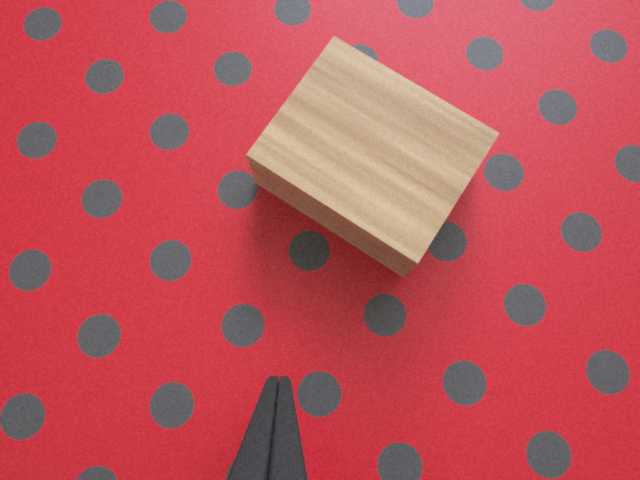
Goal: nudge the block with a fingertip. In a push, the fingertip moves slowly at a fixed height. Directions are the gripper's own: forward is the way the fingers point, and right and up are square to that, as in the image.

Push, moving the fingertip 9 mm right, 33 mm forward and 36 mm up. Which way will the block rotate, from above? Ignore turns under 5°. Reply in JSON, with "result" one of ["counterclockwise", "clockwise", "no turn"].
{"result": "clockwise"}

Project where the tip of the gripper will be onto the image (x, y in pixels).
(328, 152)
